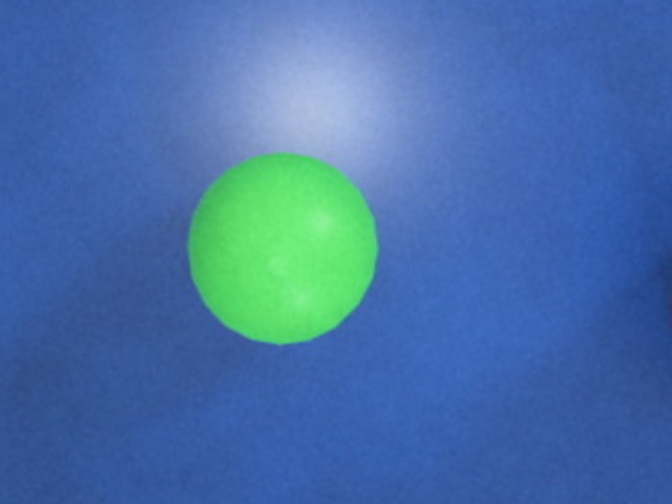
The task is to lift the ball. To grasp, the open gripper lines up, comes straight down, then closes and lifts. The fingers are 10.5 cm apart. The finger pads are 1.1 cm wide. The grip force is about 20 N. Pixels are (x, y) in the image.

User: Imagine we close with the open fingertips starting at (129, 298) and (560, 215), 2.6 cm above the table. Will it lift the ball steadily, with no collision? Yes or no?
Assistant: Yes
